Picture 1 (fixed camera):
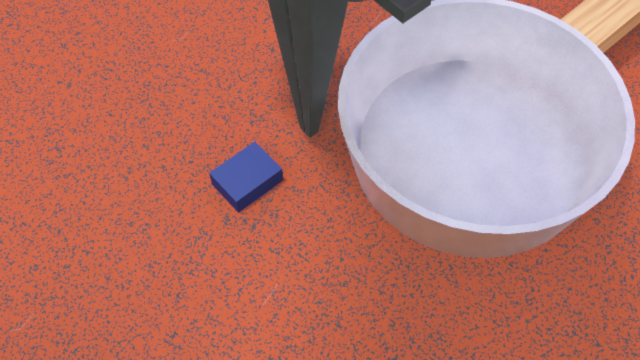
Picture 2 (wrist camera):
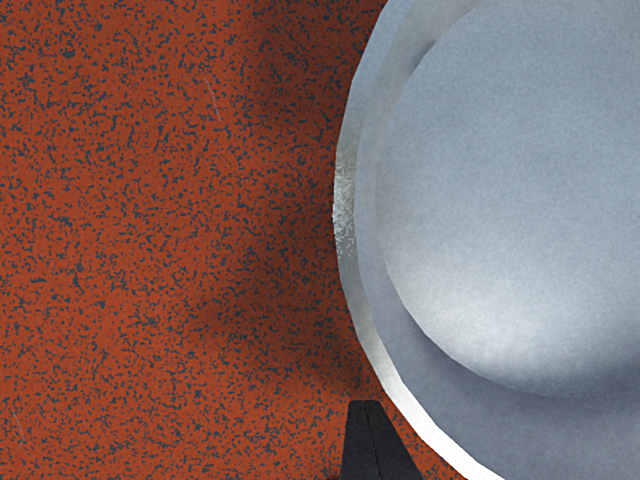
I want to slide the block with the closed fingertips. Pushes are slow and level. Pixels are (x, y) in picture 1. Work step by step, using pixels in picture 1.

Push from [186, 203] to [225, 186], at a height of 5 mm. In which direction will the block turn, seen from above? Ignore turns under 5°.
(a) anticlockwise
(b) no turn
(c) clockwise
Center of mass: [246, 176]
The line of the push goes through the center of mass.
That leaves almost no lever to turn it.
Answer: b
